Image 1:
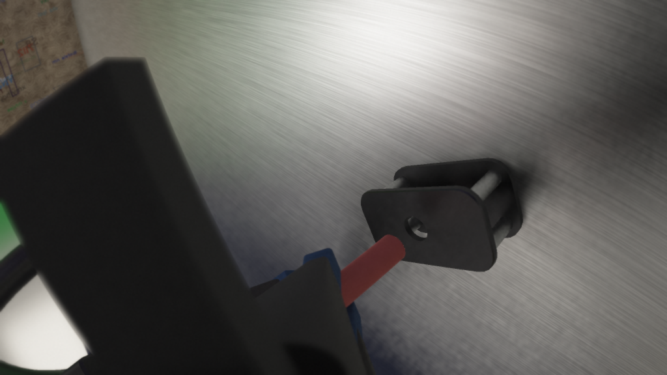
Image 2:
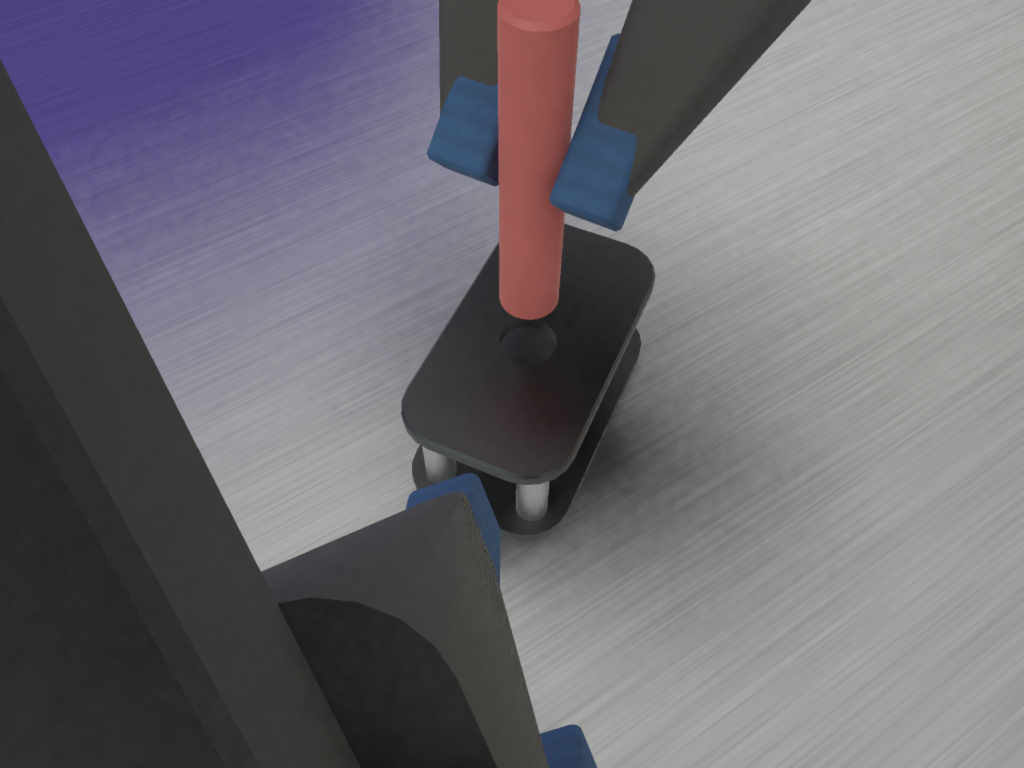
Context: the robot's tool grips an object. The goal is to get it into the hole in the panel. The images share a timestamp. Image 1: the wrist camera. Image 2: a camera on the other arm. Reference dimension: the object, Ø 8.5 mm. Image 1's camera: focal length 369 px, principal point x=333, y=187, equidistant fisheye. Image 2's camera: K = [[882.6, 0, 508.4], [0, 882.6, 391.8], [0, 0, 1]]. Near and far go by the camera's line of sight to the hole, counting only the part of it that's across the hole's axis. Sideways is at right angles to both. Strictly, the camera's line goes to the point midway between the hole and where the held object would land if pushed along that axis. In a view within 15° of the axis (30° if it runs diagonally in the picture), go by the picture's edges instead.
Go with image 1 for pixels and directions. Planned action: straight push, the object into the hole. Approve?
Yes. It's lined up and straight, so push it straight in.
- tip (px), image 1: x=395, y=245
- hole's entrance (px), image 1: x=415, y=228
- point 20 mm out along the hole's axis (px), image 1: x=372, y=265
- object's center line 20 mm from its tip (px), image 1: x=347, y=285
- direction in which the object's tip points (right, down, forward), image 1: [0.72, -0.45, 0.53]
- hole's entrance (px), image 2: x=528, y=341
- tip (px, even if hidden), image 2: x=528, y=299
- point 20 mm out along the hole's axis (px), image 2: x=531, y=251
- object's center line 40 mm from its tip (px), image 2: x=537, y=57
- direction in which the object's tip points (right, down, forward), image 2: [0.00, 0.56, 0.83]
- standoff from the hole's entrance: 9.9 mm
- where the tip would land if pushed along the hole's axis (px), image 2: x=527, y=341
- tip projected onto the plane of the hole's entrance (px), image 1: x=415, y=228
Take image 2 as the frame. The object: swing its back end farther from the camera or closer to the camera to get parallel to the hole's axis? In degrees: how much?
0.0°
